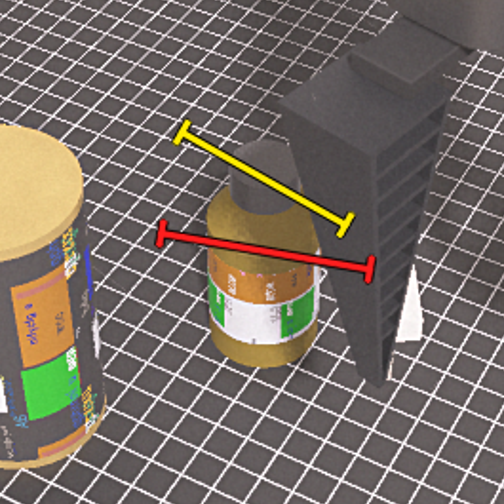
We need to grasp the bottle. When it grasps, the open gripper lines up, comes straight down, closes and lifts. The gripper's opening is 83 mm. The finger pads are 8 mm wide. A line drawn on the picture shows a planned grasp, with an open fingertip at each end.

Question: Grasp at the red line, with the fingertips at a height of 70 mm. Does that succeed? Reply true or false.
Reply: false
